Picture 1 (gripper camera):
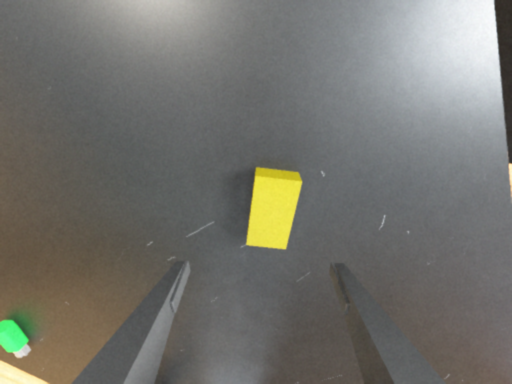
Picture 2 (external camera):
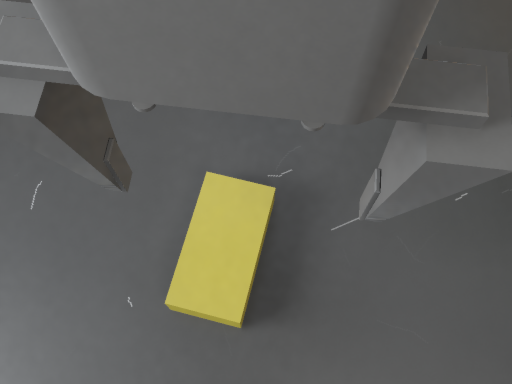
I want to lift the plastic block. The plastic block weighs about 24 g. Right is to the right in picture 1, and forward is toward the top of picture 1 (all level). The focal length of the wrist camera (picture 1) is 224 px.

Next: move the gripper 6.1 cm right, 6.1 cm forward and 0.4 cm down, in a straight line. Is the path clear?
Yes

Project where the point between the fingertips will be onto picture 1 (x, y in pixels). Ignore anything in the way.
[398, 159]

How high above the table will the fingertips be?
5.3 cm
